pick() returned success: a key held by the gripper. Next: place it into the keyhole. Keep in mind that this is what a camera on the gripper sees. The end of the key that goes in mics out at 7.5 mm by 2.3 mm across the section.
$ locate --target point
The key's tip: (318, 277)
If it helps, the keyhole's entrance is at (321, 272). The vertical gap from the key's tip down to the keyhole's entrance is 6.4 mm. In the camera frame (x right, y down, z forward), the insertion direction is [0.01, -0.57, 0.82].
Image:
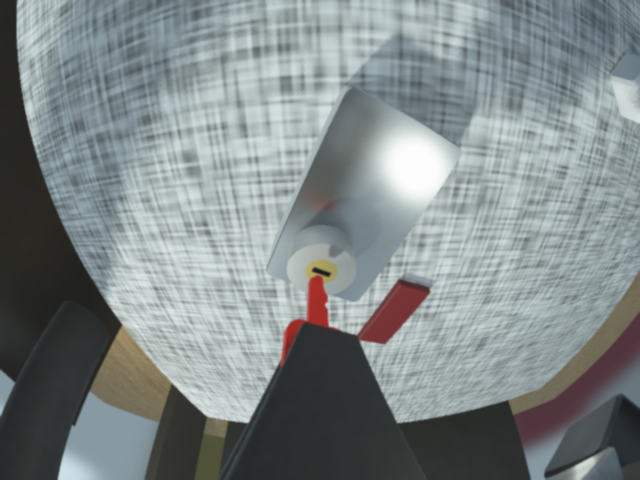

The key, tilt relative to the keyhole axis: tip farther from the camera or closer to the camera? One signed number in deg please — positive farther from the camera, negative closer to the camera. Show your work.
Tip at (318, 277)
20 mm back along its center line: (317, 318)
If it were straight, that would be at (317, 317)
The difference has a component of 1.1 px farther from the camera
At about 1.83 px/mm, that's 1.1 / 1.83 = 0.6 mm
Its tail end leans asin(0.6 / 20) = 2° that way, so its tip points closer to the camera
So: -2
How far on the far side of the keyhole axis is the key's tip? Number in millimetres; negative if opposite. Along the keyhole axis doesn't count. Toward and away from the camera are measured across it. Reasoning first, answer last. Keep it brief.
Tip at (318, 277), keyhole at (321, 272)
Gap along the axis ≈ 6.4 mm
Pushed straight in, it lands at (318, 266)
Its miss has a component of 5.2 px closer to the camera
Scale that way ≈ 1.83 px/mm
Offset = 5.2 / 1.83 = 2.8 mm
So: -2.8
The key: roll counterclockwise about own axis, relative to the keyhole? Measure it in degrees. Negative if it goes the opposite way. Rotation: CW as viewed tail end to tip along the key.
0
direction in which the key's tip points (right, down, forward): [0.01, -0.60, 0.80]
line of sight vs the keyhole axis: 42 degrees
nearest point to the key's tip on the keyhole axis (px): (321, 282)
